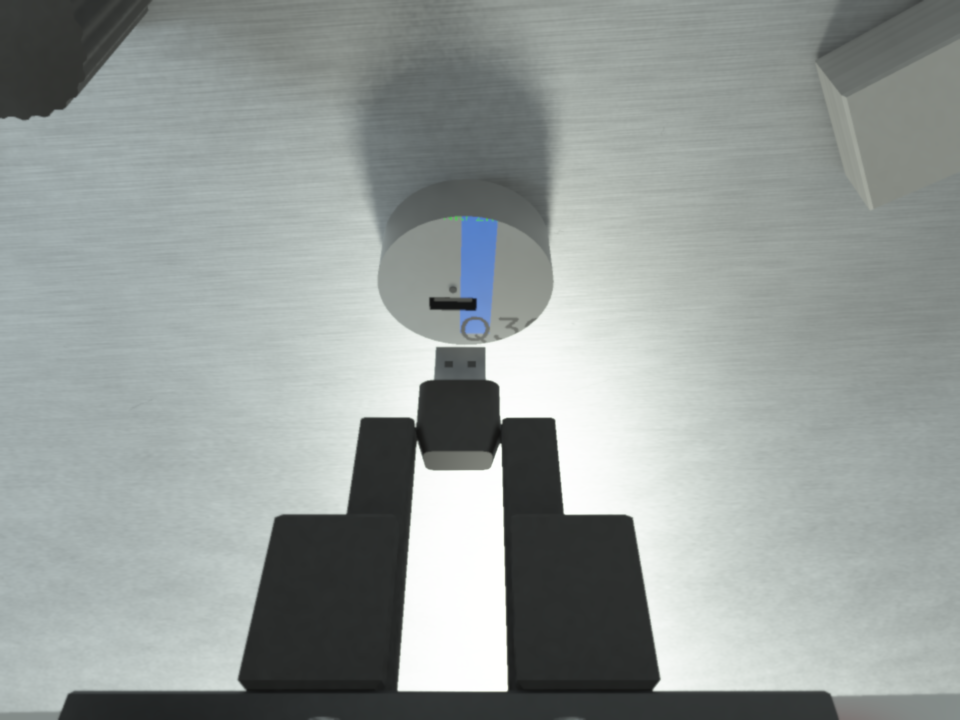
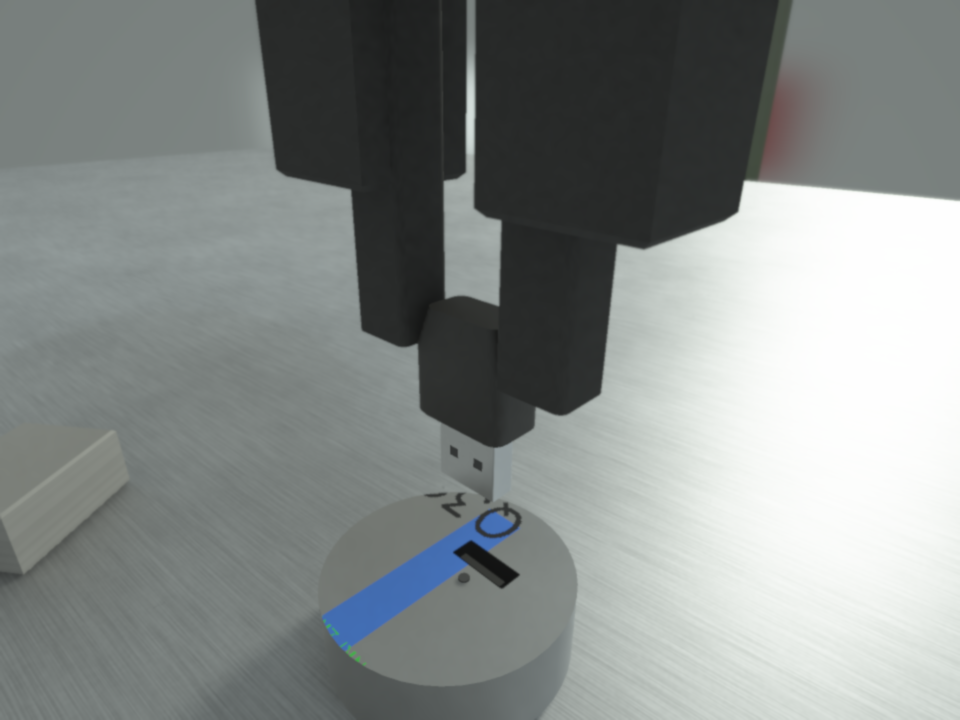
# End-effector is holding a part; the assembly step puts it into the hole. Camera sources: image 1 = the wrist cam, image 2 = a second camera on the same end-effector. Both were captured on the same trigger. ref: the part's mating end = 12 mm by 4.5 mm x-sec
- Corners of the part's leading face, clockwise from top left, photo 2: (440, 472), (459, 461), (511, 490), (492, 503)
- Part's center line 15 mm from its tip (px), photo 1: (459, 402)
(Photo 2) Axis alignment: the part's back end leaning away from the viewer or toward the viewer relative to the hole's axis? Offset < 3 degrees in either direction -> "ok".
ok
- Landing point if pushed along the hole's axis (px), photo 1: (461, 302)
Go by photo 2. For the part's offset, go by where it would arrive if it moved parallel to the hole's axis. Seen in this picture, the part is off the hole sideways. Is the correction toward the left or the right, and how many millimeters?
Toward the right, 1.9 mm
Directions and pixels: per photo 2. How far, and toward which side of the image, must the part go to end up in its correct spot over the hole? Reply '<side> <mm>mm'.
right 1.9mm
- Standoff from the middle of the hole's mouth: 16.4 mm
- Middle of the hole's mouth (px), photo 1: (453, 303)
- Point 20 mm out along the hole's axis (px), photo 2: (487, 467)
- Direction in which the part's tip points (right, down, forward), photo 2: [-0.01, 0.91, 0.42]
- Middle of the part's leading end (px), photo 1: (460, 351)
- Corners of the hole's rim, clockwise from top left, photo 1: (428, 296), (477, 297), (476, 310), (429, 309)
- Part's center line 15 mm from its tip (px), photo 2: (475, 401)
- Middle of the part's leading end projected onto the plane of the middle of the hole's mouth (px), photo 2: (474, 558)
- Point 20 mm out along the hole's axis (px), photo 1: (451, 364)
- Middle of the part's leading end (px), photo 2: (475, 481)
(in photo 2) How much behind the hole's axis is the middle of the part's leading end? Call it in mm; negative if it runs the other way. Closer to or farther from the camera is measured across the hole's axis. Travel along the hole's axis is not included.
1.2
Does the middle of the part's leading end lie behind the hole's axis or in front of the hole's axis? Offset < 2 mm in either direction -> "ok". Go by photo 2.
ok
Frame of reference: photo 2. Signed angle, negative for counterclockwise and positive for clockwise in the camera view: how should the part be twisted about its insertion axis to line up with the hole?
2°
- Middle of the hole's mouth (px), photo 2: (485, 563)
